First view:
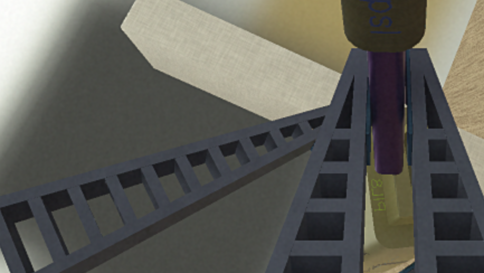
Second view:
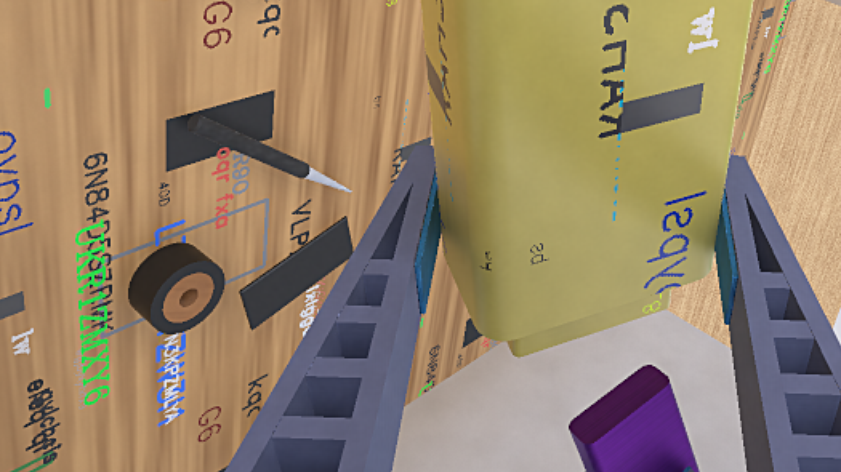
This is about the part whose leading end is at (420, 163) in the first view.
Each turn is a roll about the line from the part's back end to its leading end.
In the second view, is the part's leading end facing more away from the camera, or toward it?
Away
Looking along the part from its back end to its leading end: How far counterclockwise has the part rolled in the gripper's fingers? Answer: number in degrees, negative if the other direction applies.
25
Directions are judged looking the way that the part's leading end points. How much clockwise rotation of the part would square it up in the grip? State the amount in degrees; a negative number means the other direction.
25
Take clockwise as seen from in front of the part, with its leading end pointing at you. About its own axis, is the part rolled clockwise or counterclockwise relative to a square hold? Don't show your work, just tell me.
Clockwise
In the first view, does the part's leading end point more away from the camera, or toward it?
Toward
